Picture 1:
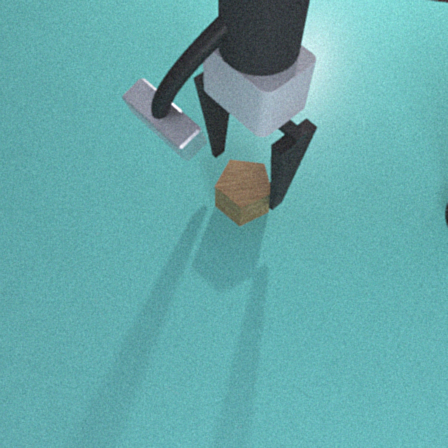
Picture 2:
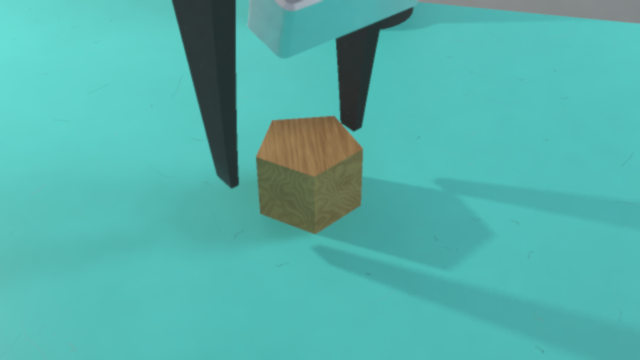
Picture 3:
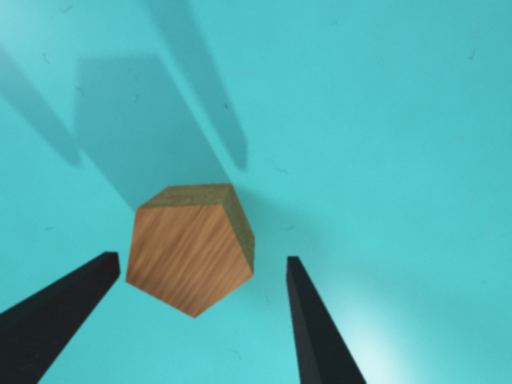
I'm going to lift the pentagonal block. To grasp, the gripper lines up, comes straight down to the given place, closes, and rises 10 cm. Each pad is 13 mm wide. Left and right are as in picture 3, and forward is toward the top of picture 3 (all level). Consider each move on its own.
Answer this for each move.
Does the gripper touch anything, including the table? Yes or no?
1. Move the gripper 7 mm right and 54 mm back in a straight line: No
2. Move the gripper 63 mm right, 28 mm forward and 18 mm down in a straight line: Yes
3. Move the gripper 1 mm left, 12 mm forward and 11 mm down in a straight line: No
